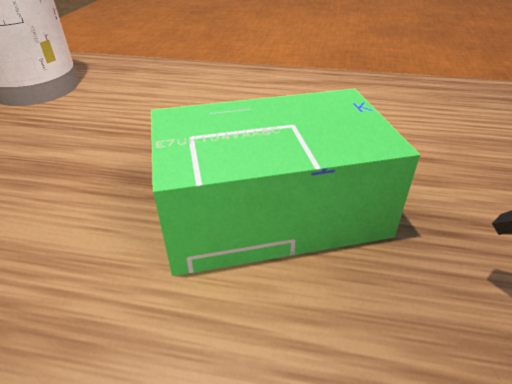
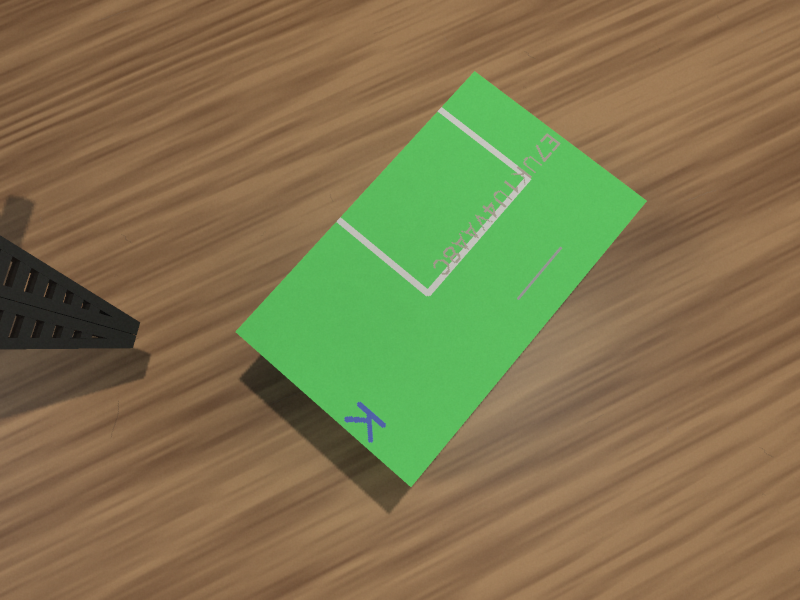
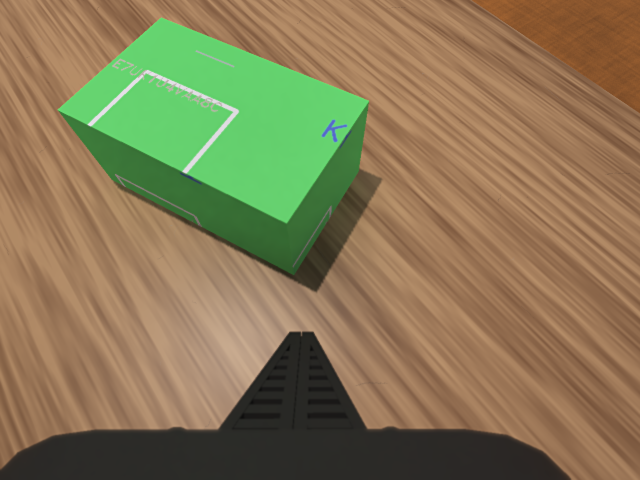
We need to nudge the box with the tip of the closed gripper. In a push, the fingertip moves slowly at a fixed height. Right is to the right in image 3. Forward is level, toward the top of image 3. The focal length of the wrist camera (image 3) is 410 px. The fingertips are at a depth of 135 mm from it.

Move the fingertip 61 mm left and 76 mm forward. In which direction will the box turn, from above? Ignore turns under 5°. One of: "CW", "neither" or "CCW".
CW

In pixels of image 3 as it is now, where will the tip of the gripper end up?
[158, 153]

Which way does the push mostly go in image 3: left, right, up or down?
up

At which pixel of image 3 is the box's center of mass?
[226, 144]

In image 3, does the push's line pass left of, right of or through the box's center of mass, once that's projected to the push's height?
Left of it
